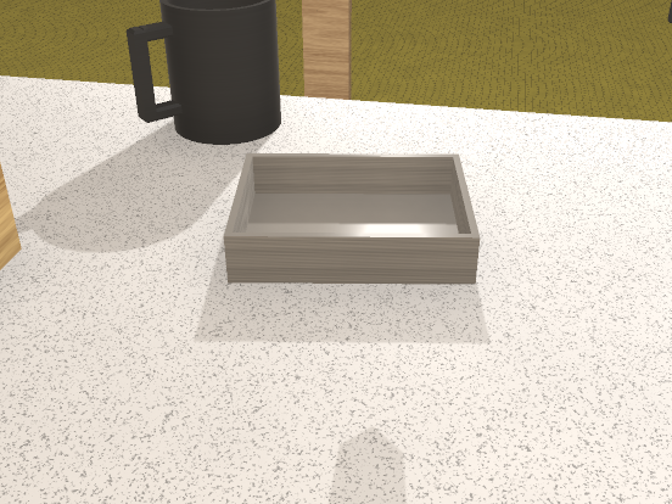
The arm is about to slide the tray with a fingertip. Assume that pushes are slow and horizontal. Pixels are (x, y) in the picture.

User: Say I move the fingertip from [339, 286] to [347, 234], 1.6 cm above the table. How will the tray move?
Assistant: It slides along with almost no turn.
